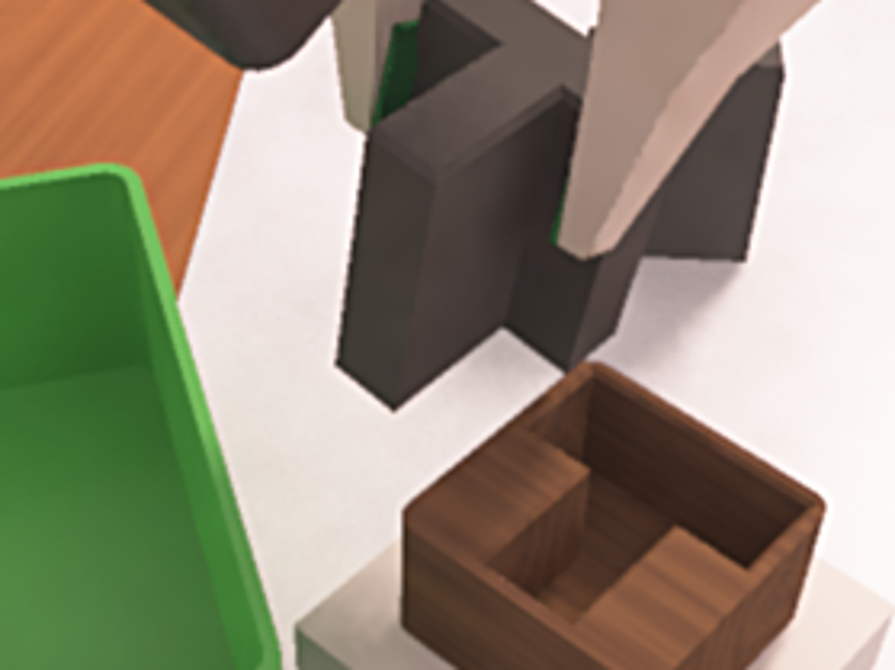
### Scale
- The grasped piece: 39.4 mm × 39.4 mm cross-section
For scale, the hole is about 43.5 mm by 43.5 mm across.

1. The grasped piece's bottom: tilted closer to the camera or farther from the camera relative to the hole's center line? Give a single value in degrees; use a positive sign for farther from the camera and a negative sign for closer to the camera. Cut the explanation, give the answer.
+5

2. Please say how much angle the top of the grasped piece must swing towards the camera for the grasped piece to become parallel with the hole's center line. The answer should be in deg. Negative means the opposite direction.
-5

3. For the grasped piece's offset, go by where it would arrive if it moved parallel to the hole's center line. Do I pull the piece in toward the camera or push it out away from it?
Pull it in toward the camera, 25 mm.

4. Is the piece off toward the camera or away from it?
away

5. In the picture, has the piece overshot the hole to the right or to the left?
It has overshot to the left.

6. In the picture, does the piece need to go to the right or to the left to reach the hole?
It needs to go to the right.

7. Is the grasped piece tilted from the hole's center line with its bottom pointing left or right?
left

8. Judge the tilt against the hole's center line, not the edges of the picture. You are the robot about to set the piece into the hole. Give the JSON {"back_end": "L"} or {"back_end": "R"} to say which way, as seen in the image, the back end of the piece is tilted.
{"back_end": "R"}

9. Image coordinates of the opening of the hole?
(616, 509)

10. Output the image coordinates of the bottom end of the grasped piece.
(446, 330)

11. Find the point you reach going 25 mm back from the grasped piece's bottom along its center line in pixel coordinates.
(469, 220)

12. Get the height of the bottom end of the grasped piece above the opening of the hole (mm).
11

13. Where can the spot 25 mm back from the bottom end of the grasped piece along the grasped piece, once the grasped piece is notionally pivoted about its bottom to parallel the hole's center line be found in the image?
(450, 207)

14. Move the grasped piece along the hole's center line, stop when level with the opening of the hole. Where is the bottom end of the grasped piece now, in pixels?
(444, 379)
